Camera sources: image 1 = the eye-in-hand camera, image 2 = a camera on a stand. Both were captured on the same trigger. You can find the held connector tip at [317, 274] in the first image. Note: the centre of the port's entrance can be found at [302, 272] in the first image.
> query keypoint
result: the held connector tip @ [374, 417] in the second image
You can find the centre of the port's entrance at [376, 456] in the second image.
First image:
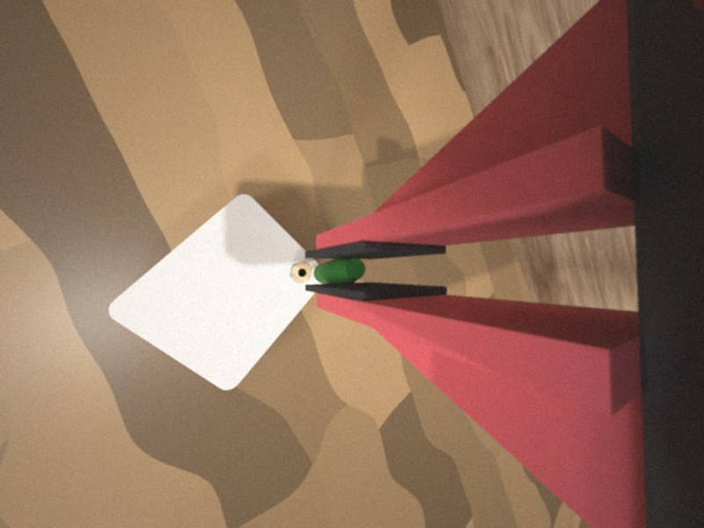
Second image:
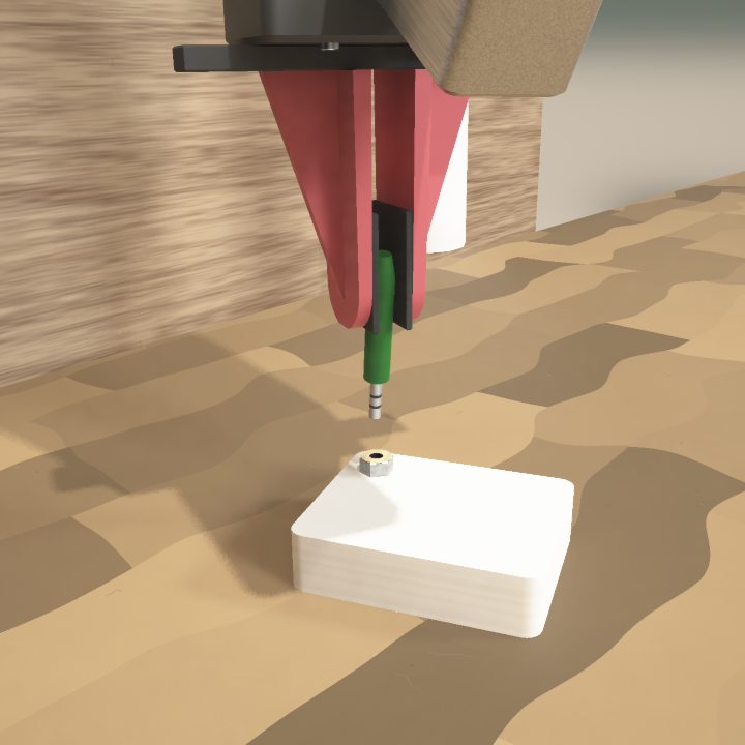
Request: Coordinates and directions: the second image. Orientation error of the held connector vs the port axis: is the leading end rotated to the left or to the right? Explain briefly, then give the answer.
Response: Leading end at [374, 417]
50 mm back along its center line: [381, 262]
If it were straight, that would be at [373, 251]
The difference has a component of 8.1 px to the right
At about 3.66 px/mm, that's 8.1 / 3.66 = 2.2 mm
Its back end leans asin(2.2 / 50) = 3° that way, so its leading end points to the left
Final answer: Left
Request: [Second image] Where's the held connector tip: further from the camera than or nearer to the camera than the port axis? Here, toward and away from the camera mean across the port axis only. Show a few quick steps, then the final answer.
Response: The second image: leading end at [374, 417], port at [376, 456]
The first image: leading end at [317, 274], port at [302, 272]
Let g be the gap along the axis, d the offset away from the second image's camera, and s the offset to the right in the second image
s ≈ -0.5 mm
In the second image it looks 11.5 mm out along the axis: 0.91 g + 0.42 d = 11.5
In the first image it looks 6.3 mm out along the axis: 0.32 g + 0.88 d - 0.36 s = 6.3
Solving: g = 11.3 mm, d = 2.8 mm
Final answer: Further
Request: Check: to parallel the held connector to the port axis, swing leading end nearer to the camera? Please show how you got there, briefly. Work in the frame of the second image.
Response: If it were straight, the held connector would be seen about 67° from end-on
It's seen about 56° from end-on
Its back end leans 67 - 56 = 11° nearer to the camera, so its leading end points further from the camera
Final answer: Yes
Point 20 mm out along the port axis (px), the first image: [318, 272]
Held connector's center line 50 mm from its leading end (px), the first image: [352, 269]
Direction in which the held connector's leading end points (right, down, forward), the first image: [-0.31, 0.06, 0.95]
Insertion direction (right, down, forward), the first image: [-0.49, 0.03, 0.87]
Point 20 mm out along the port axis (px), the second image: [376, 393]
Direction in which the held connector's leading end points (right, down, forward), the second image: [-0.04, 0.86, 0.52]
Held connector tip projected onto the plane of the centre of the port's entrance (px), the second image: [374, 451]
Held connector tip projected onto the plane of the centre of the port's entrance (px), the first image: [308, 274]
